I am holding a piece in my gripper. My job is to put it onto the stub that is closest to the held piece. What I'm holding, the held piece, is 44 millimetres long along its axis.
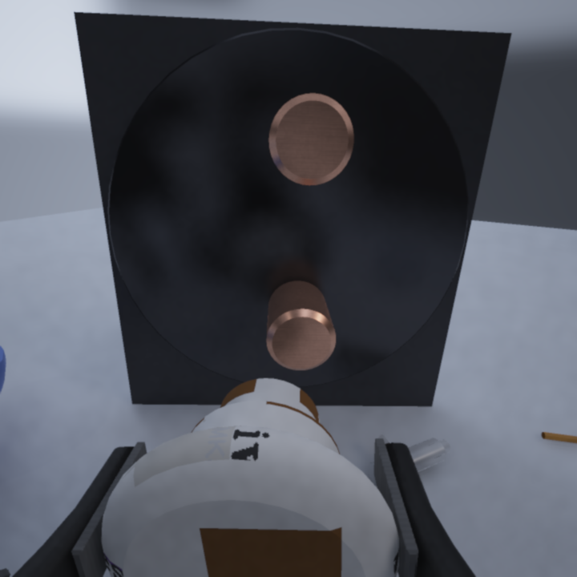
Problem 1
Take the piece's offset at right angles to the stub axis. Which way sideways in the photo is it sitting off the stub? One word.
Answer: left

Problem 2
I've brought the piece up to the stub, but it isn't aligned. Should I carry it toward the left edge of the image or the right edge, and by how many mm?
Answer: The right edge, 11 mm

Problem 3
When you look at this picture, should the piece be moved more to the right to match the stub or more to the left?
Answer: right

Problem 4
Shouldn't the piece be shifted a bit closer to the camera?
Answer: Yes

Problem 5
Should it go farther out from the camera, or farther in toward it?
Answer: Farther in toward the camera, 9 mm.

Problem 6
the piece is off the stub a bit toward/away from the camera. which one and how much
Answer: away, 9 mm

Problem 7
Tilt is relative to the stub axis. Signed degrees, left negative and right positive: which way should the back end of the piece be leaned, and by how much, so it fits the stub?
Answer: +5°

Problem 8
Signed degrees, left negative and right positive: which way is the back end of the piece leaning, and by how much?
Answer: -5°

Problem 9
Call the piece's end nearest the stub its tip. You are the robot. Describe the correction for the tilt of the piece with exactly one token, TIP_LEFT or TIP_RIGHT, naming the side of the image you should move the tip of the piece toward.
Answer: TIP_LEFT
